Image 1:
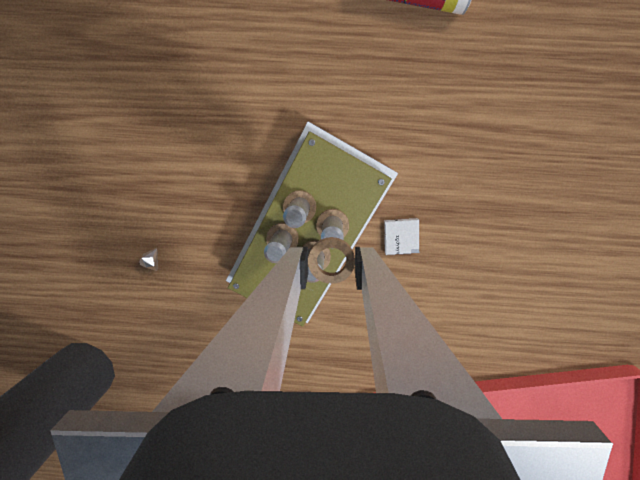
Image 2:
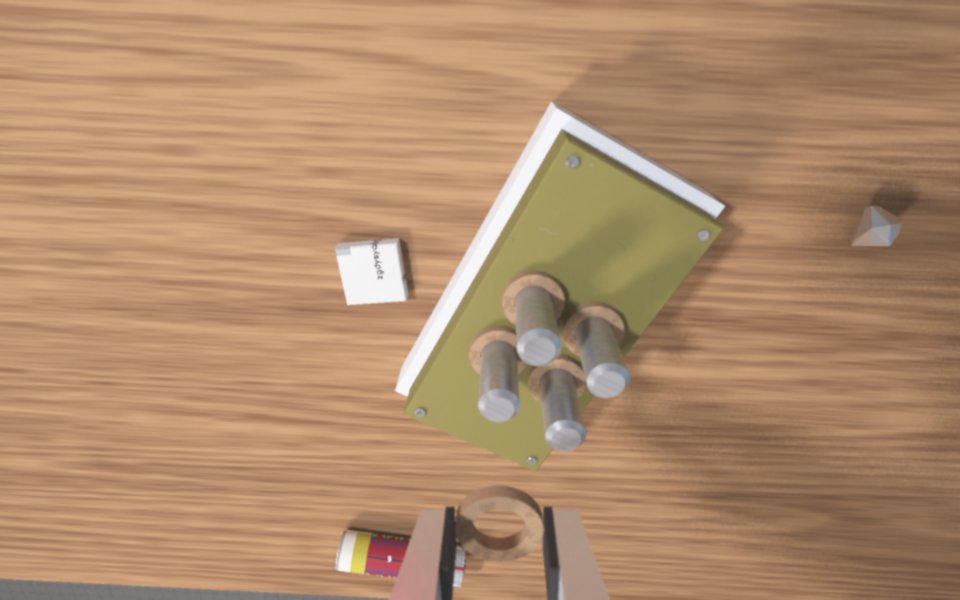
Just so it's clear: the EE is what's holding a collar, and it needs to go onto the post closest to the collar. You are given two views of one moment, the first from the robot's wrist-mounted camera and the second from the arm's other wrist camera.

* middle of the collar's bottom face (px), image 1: (331, 258)
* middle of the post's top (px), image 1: (332, 238)
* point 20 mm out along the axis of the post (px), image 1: (331, 247)
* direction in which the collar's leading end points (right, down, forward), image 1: [0.04, -0.29, 0.96]
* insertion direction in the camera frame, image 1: [0.04, -0.27, 0.96]
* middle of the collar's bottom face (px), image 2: (499, 517)
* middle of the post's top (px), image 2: (499, 409)
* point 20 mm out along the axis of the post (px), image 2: (499, 450)
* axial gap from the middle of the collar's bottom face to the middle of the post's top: 44.2 mm
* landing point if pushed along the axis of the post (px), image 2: (498, 412)
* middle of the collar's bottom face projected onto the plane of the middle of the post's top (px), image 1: (332, 236)

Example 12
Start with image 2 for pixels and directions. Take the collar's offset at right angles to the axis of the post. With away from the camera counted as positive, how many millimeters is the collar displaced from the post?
1.4 mm

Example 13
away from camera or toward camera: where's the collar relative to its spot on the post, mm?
away from camera, 1.4 mm

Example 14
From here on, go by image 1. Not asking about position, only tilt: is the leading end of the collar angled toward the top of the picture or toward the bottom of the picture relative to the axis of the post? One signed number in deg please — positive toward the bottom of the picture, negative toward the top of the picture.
-2

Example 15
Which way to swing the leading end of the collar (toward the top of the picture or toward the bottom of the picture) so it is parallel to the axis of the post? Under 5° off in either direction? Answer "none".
none

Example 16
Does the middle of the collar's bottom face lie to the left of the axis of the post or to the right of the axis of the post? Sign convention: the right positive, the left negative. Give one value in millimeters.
0.2
